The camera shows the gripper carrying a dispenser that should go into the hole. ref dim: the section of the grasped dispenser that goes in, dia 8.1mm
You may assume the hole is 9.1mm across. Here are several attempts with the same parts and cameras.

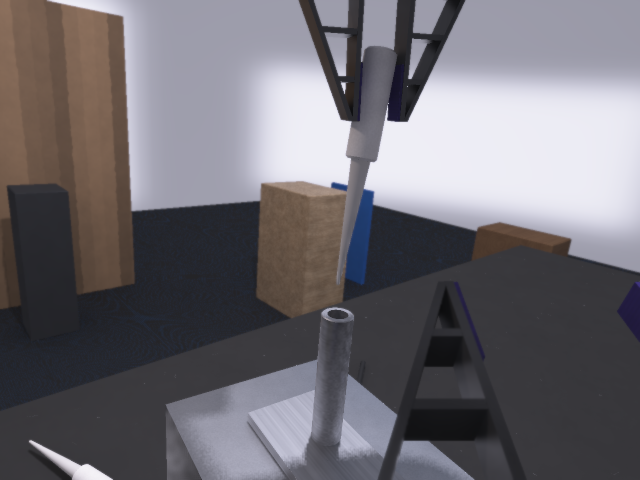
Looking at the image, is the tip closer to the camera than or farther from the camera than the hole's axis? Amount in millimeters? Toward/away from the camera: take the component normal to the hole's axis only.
Farther, 3 mm
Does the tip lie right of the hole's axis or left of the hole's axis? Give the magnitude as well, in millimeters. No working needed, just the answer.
Left, 1 mm
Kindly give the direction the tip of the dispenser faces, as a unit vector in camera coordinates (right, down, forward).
[-0.17, 0.97, 0.19]

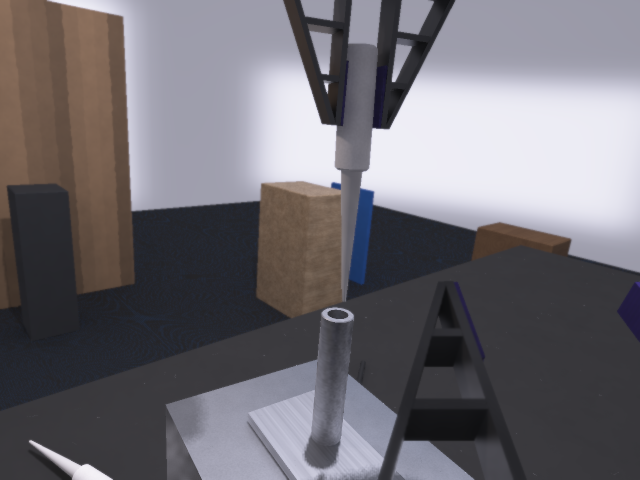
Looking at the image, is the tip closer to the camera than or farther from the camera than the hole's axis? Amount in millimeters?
Closer, 7 mm
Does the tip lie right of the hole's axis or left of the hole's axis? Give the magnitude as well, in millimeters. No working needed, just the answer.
Right, 2 mm
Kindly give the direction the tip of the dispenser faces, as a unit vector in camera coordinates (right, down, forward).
[-0.04, 0.96, 0.28]

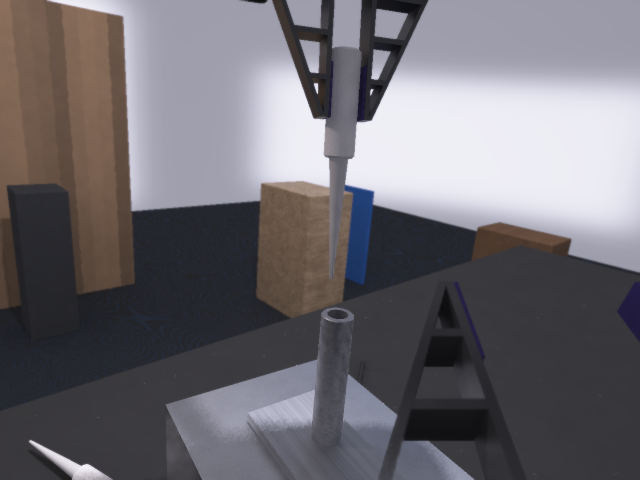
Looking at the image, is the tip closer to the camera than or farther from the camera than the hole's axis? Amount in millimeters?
Farther, 11 mm
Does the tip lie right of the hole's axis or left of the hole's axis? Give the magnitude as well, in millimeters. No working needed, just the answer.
Left, 4 mm
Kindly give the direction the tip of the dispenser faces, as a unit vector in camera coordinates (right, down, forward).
[-0.05, 0.97, 0.22]

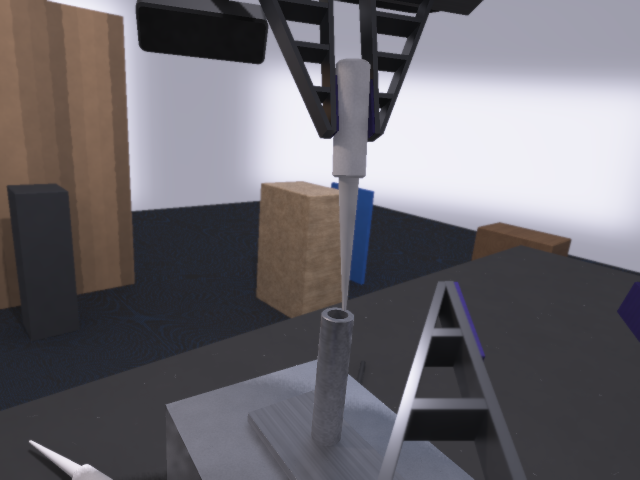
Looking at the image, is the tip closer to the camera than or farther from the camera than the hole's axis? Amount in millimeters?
Closer, 9 mm
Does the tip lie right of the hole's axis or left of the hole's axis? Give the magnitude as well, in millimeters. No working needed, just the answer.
Right, 2 mm
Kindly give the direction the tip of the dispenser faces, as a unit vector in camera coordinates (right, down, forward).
[-0.02, 0.99, 0.15]

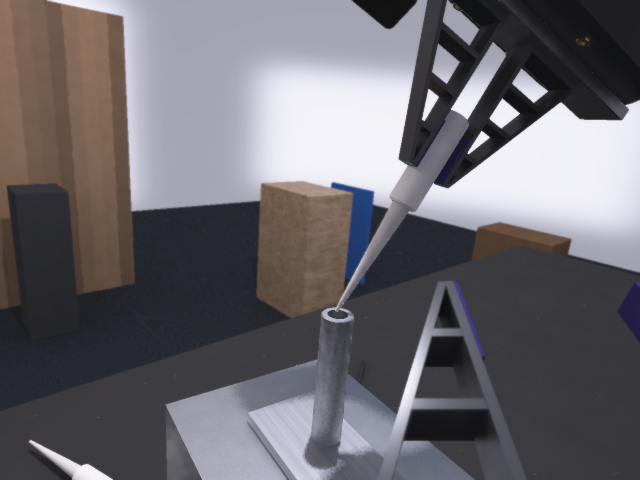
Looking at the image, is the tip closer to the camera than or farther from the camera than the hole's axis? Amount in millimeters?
Farther, 2 mm
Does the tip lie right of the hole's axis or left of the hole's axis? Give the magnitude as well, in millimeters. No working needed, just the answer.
Left, 1 mm
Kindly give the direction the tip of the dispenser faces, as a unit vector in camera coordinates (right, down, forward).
[-0.51, 0.85, 0.11]

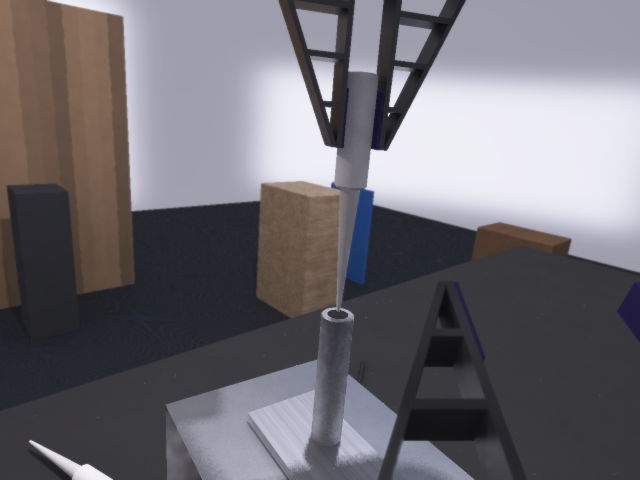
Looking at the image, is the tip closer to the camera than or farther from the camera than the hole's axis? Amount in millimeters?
0 mm
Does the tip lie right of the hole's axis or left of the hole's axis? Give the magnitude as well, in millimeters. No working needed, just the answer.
0 mm
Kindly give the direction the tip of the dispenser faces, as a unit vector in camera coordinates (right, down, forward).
[-0.08, 0.96, 0.27]

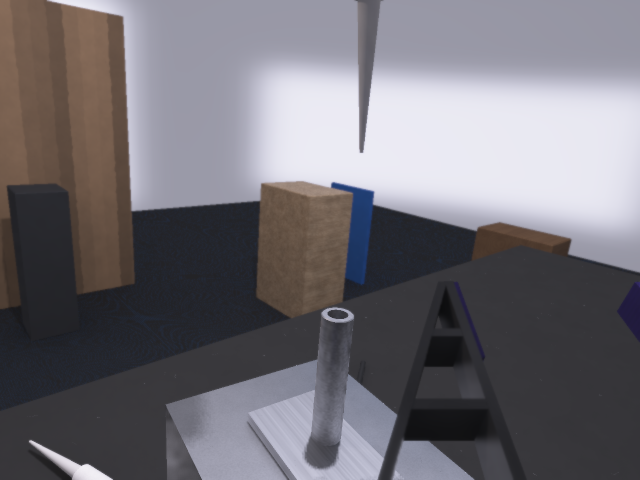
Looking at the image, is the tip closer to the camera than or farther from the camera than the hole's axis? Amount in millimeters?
Farther, 3 mm
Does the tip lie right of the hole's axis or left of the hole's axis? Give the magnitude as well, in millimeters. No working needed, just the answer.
Right, 3 mm
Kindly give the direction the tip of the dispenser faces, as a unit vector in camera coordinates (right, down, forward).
[-0.02, 0.94, 0.35]

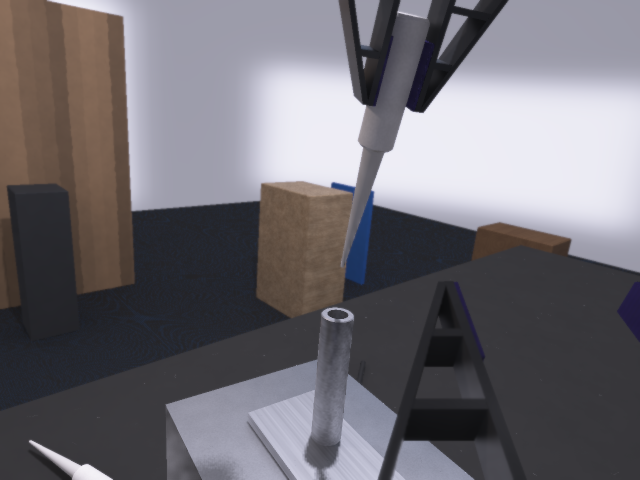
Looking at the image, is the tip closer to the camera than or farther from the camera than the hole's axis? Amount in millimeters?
Farther, 2 mm
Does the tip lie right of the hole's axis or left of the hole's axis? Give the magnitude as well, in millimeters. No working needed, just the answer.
0 mm
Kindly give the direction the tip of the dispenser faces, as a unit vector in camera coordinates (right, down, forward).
[-0.19, 0.84, 0.52]
